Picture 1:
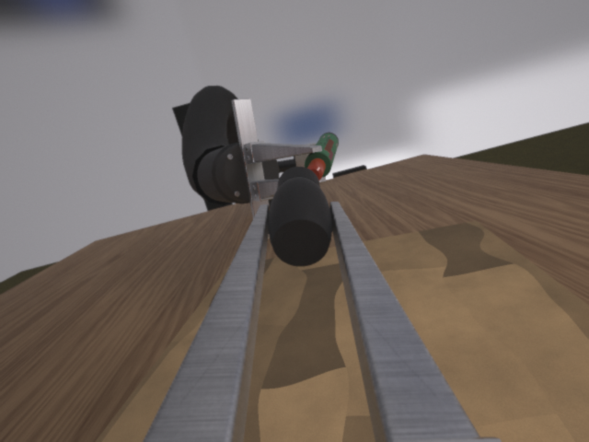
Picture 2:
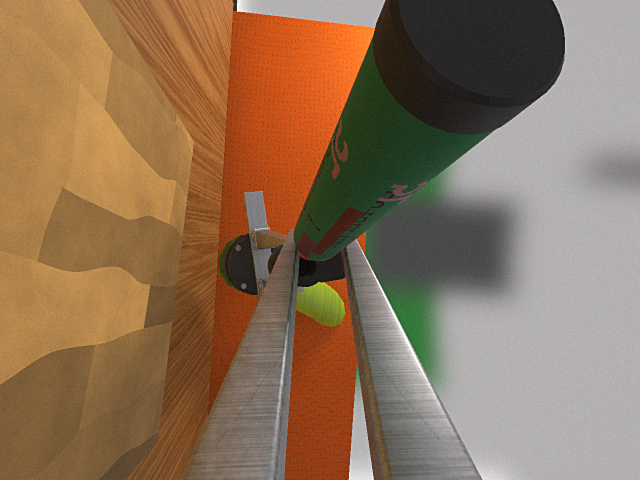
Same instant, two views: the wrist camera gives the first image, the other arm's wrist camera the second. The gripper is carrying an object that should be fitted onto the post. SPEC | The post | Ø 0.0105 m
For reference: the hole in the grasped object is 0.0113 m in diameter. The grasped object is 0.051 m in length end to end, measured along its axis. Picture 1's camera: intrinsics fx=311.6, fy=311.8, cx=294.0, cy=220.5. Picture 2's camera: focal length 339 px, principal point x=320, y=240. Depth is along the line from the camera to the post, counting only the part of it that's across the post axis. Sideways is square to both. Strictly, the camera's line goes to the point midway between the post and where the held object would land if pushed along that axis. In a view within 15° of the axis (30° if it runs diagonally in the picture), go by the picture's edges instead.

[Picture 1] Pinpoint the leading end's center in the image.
x=298, y=186
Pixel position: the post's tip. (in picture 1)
x=313, y=174
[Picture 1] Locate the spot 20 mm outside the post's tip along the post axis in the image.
x=308, y=184
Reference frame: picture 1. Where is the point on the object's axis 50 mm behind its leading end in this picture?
x=300, y=242
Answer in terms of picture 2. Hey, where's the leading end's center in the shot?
x=306, y=266
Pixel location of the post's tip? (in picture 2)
x=309, y=248
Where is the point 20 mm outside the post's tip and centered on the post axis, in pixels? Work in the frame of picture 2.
x=303, y=256
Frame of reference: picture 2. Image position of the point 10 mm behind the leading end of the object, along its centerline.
x=300, y=266
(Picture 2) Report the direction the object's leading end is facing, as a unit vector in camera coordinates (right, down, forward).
[0.33, -0.06, -0.94]
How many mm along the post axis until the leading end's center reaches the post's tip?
31.2 mm
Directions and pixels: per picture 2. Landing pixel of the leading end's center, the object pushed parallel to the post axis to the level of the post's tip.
x=315, y=256
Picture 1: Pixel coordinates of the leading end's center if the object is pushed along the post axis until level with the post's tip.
x=307, y=170
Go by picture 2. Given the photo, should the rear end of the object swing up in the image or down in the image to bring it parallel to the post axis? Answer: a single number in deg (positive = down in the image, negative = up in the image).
9
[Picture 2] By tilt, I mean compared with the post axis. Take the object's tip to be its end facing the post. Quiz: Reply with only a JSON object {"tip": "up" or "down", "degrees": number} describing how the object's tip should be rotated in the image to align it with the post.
{"tip": "up", "degrees": 9}
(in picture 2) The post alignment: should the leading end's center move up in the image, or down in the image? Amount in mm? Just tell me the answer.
Up, 3.2 mm
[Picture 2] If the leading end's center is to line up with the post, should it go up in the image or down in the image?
Up
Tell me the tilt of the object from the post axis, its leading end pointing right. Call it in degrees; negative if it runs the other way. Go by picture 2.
9
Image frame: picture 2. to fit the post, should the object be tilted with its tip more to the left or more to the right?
left
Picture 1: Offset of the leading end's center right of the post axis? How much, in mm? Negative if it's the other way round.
-4.4
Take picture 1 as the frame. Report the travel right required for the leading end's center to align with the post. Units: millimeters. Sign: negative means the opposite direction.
4.4
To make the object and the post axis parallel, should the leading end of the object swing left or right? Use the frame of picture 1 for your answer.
Right
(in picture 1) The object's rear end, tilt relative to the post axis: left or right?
Right
